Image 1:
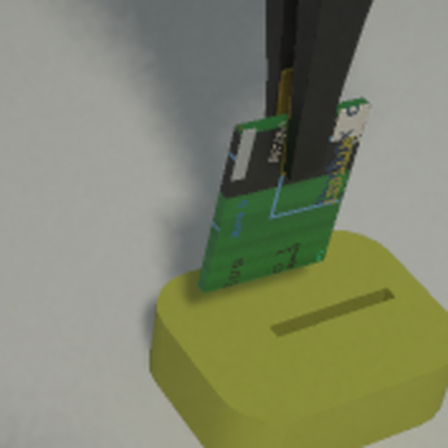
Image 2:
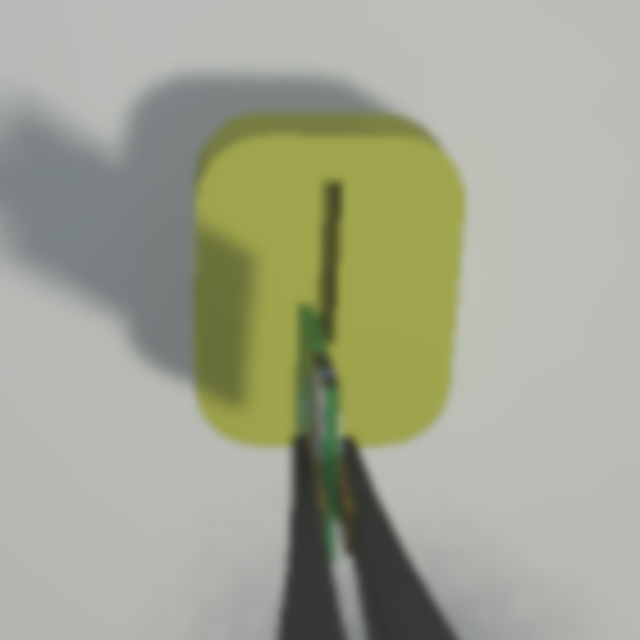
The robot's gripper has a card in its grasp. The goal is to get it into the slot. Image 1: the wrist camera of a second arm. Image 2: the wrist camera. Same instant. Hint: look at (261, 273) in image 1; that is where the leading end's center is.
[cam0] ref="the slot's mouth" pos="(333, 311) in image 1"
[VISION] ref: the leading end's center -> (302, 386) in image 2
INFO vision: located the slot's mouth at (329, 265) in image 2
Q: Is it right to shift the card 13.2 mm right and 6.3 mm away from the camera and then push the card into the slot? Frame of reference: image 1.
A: No. Tilt the card's back end 3° left and 2° towards the camera, pivoting on its leading end. Then make that move, and push it straight in.
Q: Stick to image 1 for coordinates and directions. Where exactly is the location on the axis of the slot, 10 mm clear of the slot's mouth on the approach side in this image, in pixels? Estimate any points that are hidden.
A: (344, 268)
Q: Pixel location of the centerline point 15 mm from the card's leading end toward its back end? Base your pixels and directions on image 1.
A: (280, 202)
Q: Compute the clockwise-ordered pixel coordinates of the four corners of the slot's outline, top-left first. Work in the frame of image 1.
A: (268, 326), (386, 287), (396, 297), (277, 337)
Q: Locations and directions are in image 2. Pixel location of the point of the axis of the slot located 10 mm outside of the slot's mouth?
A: (337, 290)
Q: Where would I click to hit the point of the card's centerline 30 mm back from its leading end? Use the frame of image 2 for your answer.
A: (327, 479)
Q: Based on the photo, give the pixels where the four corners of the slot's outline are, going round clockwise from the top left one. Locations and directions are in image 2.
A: (323, 180), (343, 180), (335, 346), (315, 346)
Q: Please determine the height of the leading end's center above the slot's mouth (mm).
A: 10.4 mm
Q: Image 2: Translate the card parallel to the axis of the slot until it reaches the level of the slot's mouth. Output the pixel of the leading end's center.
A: (296, 356)
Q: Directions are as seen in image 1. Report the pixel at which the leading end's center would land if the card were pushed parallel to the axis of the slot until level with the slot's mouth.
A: (252, 319)
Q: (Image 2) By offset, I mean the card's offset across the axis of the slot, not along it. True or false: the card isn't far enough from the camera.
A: False
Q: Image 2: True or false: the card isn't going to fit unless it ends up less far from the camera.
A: True
